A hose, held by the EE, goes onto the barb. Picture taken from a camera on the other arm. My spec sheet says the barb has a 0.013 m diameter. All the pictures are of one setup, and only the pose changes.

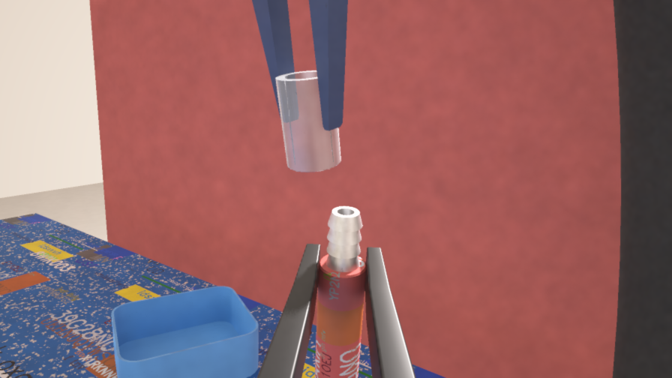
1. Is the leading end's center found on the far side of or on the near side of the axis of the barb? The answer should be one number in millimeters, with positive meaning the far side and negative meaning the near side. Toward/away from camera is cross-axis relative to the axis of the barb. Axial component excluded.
-3.5
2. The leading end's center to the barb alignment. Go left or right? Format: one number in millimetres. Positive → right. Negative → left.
12.0
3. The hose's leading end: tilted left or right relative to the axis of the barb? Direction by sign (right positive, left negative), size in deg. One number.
7

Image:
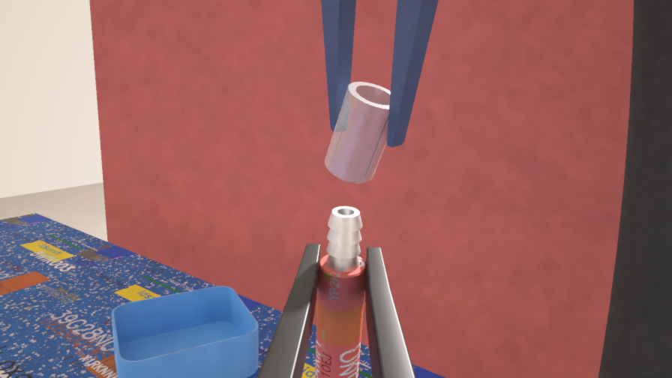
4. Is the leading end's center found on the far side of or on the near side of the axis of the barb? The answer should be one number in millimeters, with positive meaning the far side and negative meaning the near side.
4.2
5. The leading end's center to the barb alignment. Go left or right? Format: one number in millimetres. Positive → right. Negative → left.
-0.3
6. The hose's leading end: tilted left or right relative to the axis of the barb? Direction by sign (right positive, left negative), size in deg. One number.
-14
